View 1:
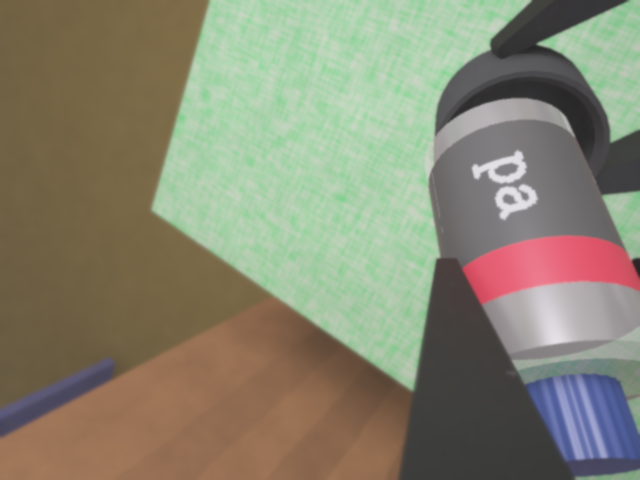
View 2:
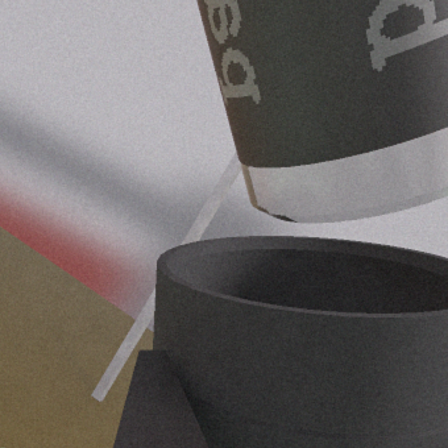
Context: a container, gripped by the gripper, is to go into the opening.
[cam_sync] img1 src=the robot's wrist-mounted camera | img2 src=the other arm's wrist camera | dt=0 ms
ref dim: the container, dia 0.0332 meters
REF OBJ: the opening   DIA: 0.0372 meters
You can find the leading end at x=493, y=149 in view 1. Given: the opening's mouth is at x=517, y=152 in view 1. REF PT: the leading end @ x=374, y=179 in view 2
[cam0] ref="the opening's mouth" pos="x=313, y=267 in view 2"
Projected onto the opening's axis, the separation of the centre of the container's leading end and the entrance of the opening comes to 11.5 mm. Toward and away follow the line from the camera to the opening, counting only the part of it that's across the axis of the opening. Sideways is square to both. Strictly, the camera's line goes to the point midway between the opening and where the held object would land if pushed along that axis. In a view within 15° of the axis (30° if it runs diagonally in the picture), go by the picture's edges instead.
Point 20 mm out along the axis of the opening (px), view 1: x=526, y=192
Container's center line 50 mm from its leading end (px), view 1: x=551, y=345
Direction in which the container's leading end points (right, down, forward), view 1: [0.01, -0.81, 0.59]
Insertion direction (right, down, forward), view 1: [0.22, -0.60, 0.77]
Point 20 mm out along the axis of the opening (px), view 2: x=332, y=118
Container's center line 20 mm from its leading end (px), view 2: x=347, y=36
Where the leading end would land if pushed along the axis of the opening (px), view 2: x=362, y=258
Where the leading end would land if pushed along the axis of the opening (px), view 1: x=490, y=129
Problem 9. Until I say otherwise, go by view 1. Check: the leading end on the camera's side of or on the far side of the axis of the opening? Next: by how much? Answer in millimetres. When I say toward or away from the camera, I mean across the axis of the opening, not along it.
Camera's side, 9 mm
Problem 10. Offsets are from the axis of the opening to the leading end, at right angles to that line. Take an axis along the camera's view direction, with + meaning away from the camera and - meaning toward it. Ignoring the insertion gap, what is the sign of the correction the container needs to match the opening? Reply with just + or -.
+
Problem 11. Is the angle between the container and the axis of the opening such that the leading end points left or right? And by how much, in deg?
Left, 4°
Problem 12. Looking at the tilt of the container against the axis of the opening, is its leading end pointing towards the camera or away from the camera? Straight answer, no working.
Towards
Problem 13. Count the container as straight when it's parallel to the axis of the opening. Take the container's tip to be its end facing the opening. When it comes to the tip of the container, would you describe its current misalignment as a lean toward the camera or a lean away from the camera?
Toward
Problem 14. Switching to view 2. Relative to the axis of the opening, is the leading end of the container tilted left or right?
Right
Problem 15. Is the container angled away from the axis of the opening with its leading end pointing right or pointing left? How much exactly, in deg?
Right, 17°
